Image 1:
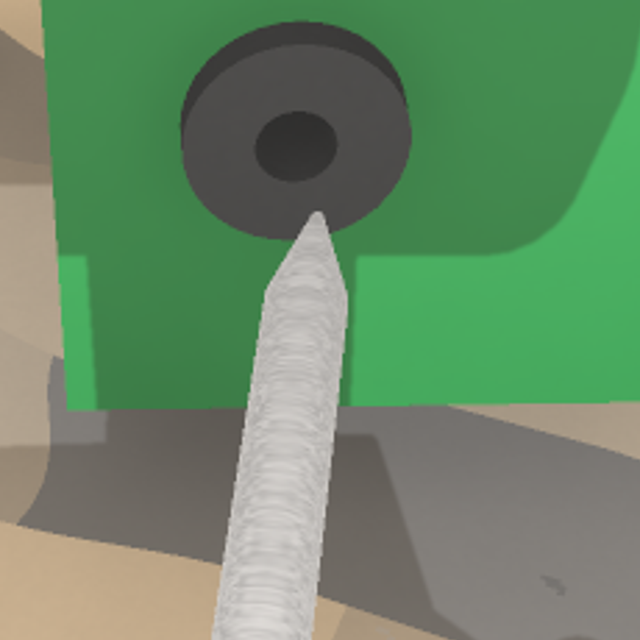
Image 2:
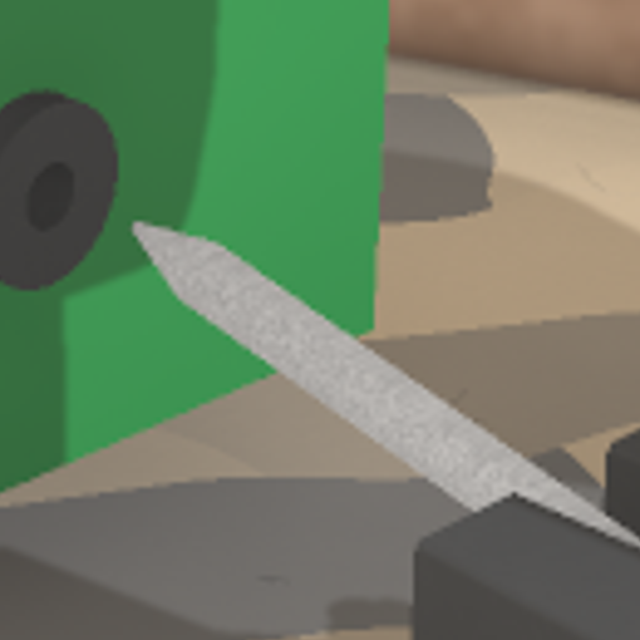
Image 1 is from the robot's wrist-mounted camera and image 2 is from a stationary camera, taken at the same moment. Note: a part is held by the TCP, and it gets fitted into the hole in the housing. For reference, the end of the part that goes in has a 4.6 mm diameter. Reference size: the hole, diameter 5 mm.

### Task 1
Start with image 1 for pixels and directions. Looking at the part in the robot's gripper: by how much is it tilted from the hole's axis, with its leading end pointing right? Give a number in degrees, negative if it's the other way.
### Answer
10

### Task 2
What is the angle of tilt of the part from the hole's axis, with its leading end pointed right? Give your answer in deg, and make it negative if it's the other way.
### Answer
10

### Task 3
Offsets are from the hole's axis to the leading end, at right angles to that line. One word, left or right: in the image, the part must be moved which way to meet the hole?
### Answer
left

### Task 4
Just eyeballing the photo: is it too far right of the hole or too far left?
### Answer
It's too far right.

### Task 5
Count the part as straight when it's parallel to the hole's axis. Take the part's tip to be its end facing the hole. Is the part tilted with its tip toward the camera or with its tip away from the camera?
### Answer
It's tilted 5° with its tip toward the camera.
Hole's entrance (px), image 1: (296, 147)
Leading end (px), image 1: (317, 216)
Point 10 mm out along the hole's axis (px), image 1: (308, 247)
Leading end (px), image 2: (135, 225)
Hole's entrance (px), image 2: (50, 196)
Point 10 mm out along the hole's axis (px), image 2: (161, 242)
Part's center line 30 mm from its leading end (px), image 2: (435, 440)
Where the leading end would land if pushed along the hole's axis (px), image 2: (57, 193)
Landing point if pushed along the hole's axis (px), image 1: (308, 147)
